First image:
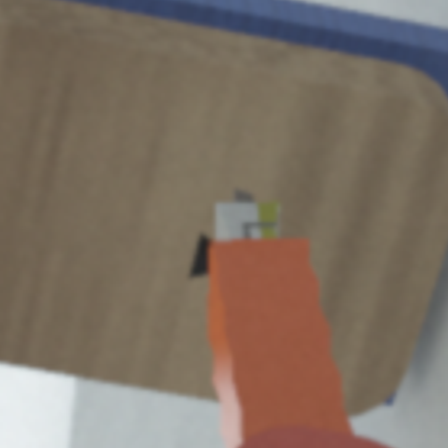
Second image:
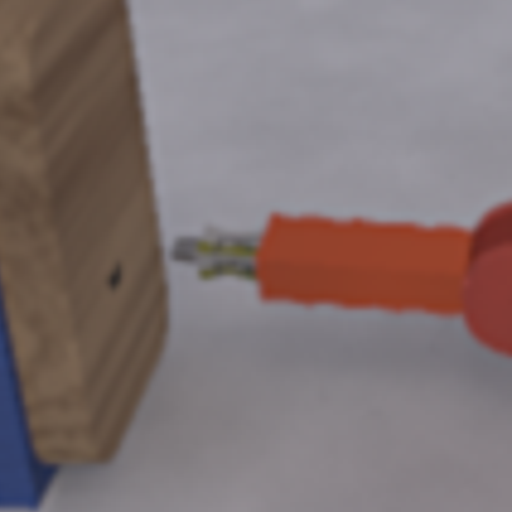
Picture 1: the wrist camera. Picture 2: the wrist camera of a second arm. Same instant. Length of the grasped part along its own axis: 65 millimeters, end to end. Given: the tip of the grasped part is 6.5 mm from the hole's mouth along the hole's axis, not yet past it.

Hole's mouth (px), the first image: (206, 257)
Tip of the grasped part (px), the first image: (242, 205)
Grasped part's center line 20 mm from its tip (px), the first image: (261, 312)
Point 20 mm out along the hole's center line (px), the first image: (217, 355)
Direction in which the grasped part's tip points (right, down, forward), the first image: [-0.04, -0.44, 0.90]
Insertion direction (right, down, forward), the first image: [-0.01, -0.40, 0.92]
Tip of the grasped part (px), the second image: (173, 249)
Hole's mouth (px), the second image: (115, 278)
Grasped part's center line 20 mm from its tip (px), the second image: (291, 258)
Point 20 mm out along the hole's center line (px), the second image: (238, 280)
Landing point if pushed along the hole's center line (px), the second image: (135, 249)
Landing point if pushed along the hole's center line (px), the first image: (238, 177)
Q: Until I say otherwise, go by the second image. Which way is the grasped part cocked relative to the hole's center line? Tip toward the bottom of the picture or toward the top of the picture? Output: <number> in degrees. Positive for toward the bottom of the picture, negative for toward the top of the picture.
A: -3
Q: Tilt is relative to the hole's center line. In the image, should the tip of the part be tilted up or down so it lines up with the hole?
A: down
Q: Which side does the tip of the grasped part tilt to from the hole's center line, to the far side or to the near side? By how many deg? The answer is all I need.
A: 1° to the far side
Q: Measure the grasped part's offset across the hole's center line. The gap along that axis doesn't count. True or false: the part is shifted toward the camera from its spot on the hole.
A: False
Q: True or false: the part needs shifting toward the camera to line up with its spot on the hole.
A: True
